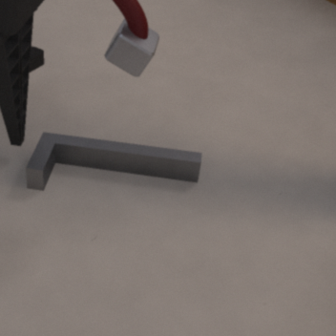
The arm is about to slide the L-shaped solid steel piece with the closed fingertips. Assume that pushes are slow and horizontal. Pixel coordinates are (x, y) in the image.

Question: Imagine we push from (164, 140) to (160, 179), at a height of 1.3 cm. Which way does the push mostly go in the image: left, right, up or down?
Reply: down

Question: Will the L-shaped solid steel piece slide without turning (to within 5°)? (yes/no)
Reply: no
